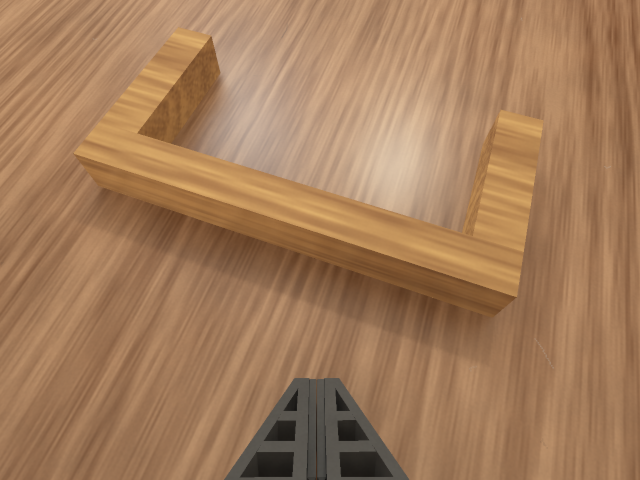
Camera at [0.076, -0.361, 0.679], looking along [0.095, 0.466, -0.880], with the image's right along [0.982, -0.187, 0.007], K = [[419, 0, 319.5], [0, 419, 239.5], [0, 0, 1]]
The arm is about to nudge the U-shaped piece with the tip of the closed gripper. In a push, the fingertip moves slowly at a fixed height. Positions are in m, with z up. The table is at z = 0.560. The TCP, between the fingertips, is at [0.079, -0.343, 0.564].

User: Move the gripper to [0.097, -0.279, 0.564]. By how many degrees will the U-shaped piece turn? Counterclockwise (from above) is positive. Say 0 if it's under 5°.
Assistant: 16
